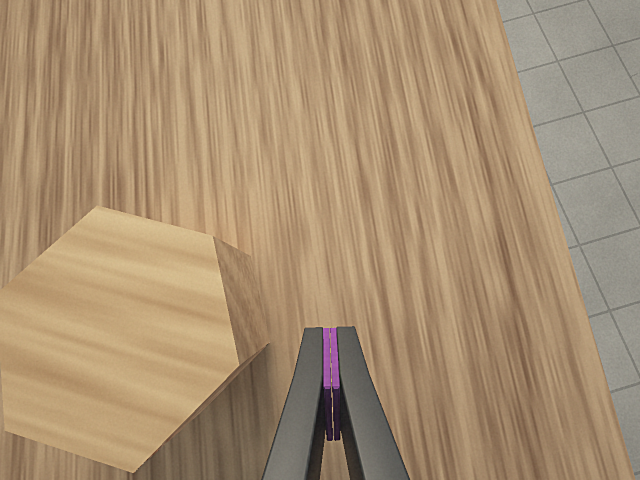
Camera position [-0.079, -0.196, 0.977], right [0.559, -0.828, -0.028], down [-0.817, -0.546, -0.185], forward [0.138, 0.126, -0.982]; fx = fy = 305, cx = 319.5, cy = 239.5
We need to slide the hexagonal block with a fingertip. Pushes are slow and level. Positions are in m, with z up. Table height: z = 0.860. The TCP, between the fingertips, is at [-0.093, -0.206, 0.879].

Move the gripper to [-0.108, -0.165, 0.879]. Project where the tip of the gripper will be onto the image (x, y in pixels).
[195, 319]

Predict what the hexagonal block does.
It slides along with almost no turn.

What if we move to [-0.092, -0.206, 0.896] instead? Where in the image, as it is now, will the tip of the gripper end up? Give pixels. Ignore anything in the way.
[332, 363]

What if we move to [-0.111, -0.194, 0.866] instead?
[272, 373]

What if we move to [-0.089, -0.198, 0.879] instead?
[315, 328]
